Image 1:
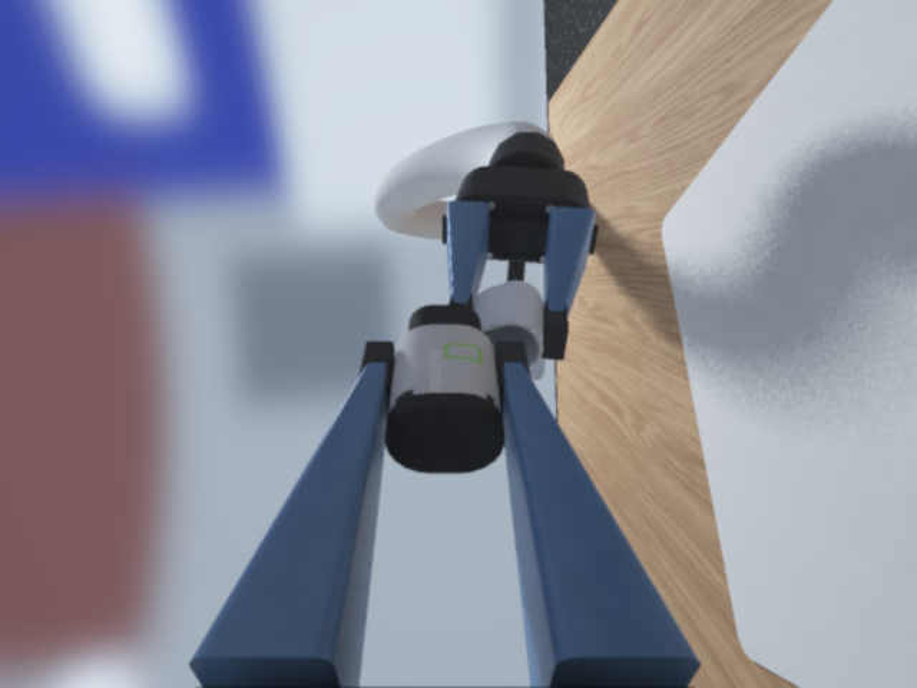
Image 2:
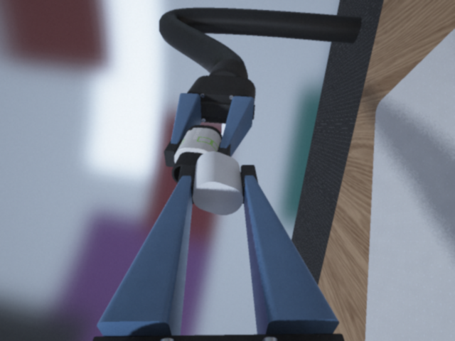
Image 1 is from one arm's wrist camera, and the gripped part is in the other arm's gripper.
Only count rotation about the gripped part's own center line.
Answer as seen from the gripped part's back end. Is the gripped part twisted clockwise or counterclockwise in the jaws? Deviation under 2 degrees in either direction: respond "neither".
Clockwise
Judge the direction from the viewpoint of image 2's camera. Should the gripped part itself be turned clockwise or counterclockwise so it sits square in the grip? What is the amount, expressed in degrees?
Counterclockwise, 25 degrees
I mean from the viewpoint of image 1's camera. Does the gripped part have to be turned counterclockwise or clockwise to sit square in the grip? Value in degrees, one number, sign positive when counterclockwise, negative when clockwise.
-25
